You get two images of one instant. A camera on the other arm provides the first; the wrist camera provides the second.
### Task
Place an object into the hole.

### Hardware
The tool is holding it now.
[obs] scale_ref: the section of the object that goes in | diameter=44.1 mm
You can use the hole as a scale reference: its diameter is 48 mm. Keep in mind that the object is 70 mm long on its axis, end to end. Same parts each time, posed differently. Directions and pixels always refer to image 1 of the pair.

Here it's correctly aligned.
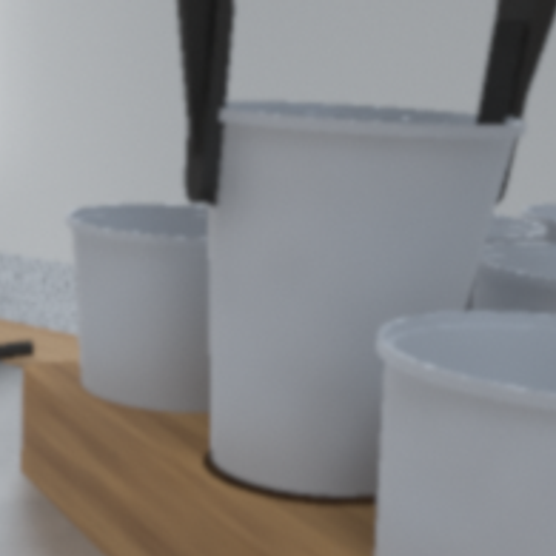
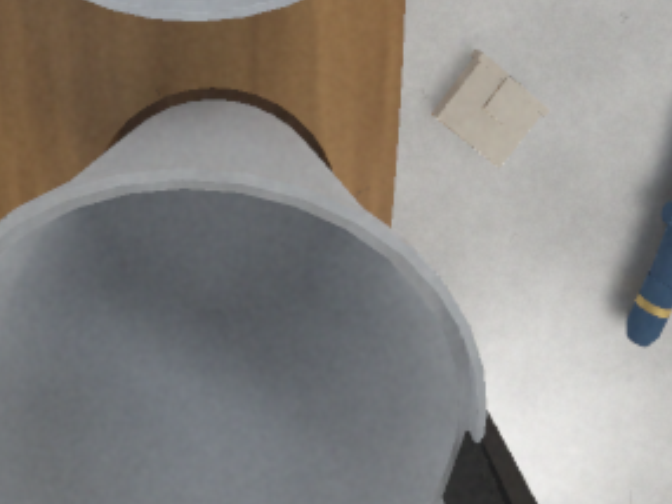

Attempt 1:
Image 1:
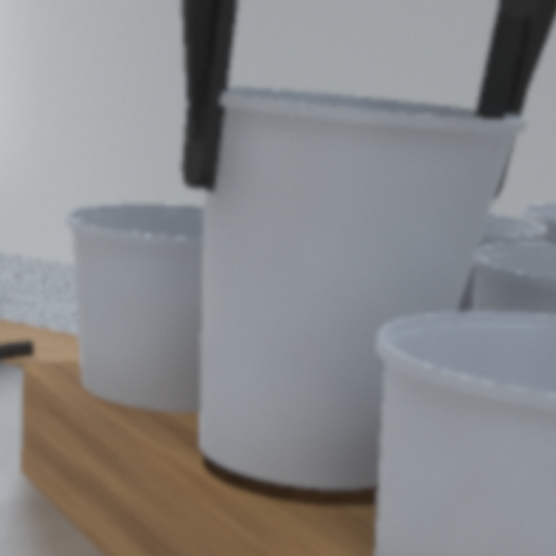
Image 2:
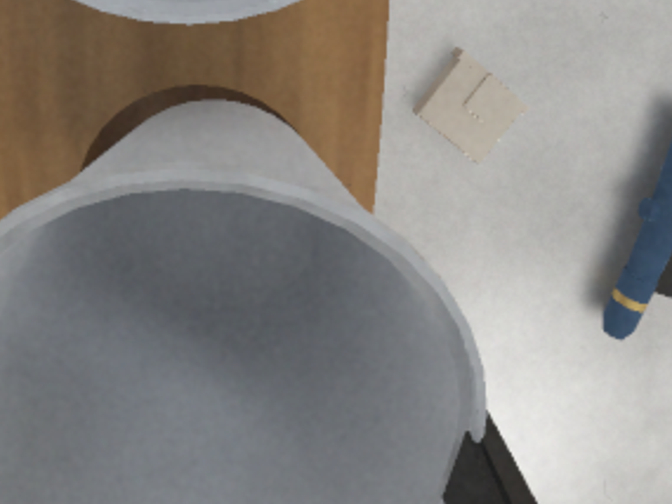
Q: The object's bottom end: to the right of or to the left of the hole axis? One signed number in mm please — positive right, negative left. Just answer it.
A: -3

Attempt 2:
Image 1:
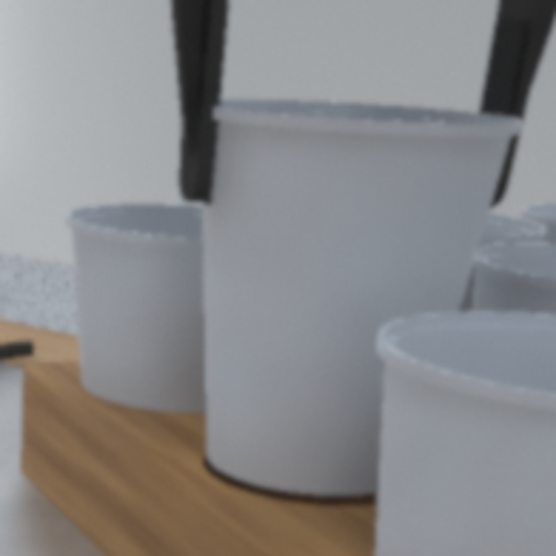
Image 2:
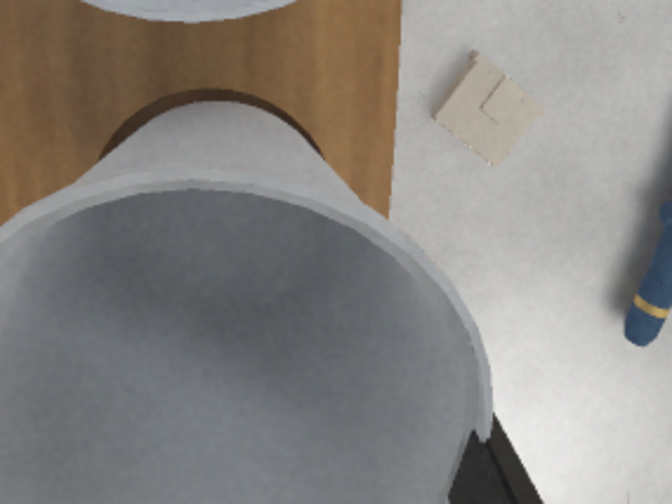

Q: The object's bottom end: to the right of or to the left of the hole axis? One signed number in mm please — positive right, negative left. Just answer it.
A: -1

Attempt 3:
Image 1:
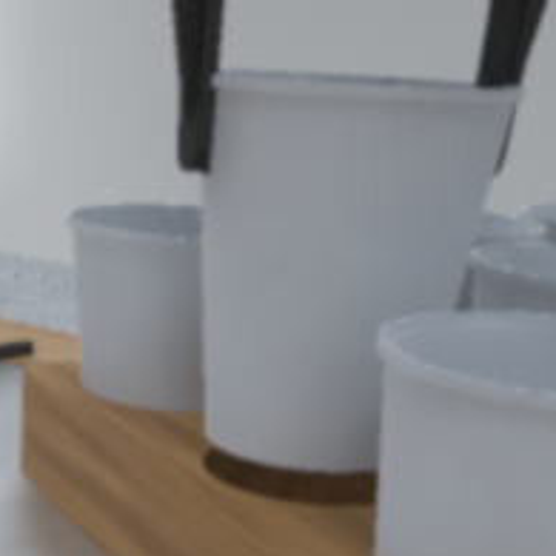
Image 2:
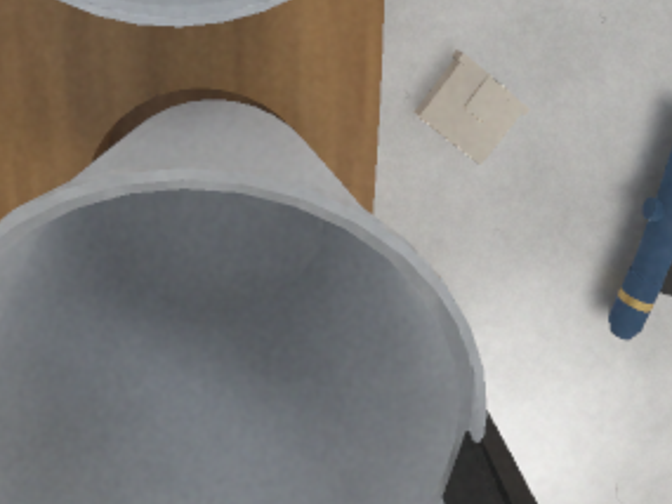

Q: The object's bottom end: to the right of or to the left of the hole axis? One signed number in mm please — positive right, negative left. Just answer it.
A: -2

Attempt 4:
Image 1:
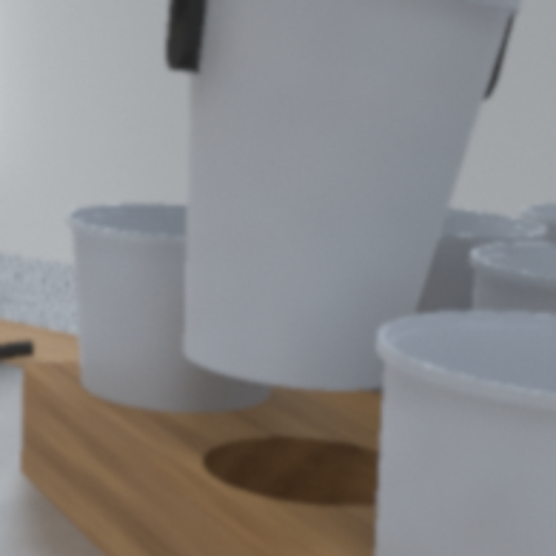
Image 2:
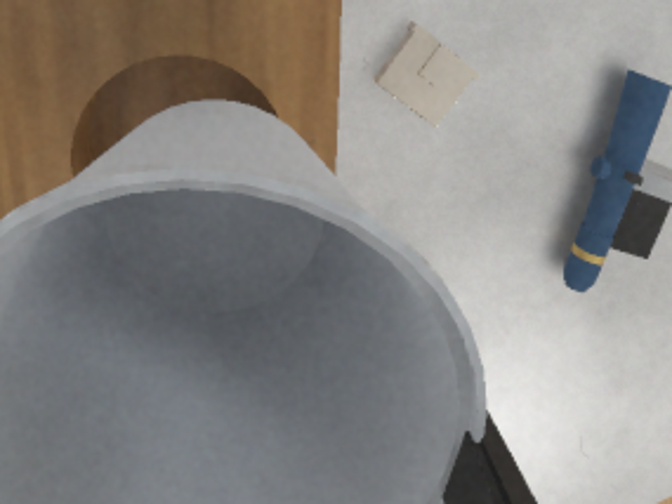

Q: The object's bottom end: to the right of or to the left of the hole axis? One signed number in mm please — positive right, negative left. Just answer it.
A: -8

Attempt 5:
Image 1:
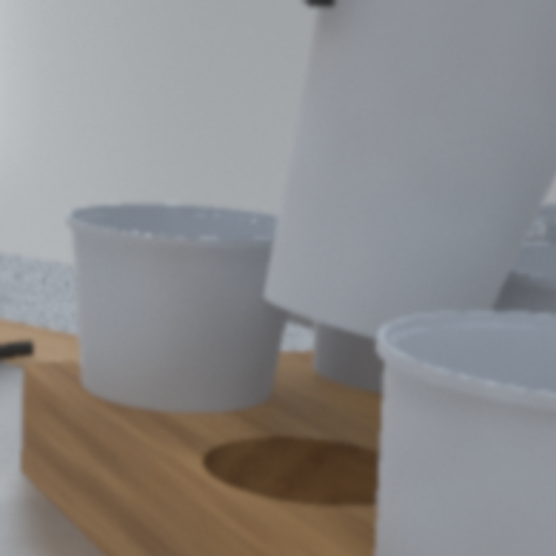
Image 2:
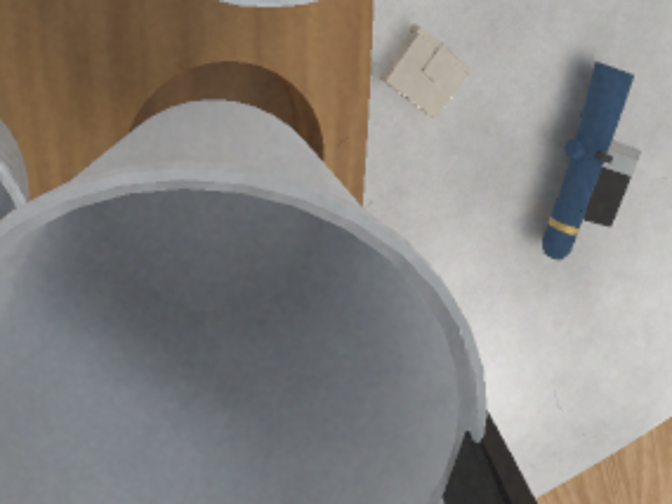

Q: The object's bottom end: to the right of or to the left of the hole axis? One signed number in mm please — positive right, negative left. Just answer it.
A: +7
